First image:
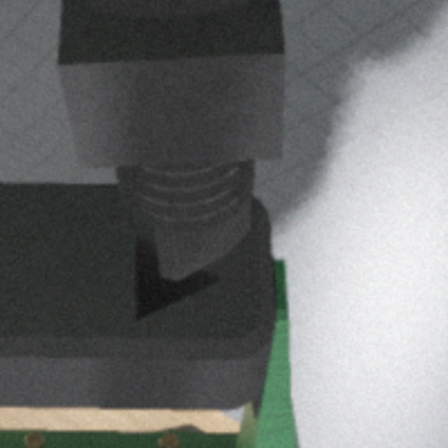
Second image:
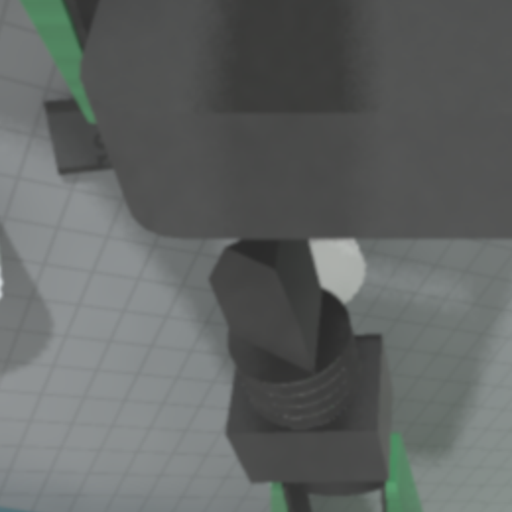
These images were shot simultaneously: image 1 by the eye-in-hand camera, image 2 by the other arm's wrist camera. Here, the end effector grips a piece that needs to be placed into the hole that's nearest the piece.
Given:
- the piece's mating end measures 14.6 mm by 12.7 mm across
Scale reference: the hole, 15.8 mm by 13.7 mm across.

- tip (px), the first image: (193,256)
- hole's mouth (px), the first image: (164,278)
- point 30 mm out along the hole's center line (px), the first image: (166,156)
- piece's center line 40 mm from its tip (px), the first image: (175,62)
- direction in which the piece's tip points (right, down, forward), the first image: [0.06, 0.58, 0.81]
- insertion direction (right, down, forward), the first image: [-0.02, 0.58, 0.82]
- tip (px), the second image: (260,245)
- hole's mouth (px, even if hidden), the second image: (285,169)
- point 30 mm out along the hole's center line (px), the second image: (309,319)
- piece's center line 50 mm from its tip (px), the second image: (324,436)
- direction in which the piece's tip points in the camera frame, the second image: [-0.08, -0.56, -0.83]
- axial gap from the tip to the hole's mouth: 10.4 mm
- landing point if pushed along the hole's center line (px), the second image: (248,186)
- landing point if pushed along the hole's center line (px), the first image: (191,294)
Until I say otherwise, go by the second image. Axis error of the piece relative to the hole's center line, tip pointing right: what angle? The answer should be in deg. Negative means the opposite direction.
-5
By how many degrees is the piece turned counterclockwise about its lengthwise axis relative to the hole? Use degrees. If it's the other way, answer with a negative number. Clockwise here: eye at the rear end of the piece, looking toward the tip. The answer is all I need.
1
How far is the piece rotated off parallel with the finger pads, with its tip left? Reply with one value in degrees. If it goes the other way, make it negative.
5
